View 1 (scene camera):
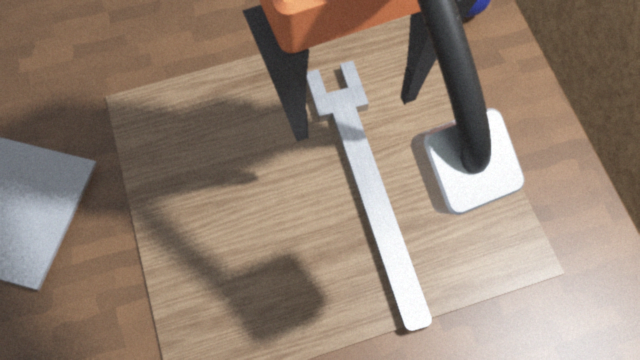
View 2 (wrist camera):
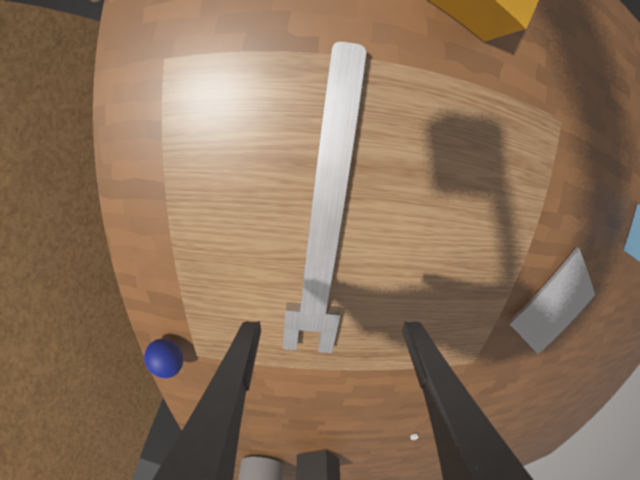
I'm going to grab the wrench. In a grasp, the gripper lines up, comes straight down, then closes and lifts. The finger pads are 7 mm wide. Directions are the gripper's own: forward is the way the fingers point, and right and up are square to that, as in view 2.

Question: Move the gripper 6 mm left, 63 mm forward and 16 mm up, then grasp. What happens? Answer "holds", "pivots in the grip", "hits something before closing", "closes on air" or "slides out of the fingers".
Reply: holds

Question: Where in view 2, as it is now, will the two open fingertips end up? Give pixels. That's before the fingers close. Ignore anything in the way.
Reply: (266, 240) and (373, 242)
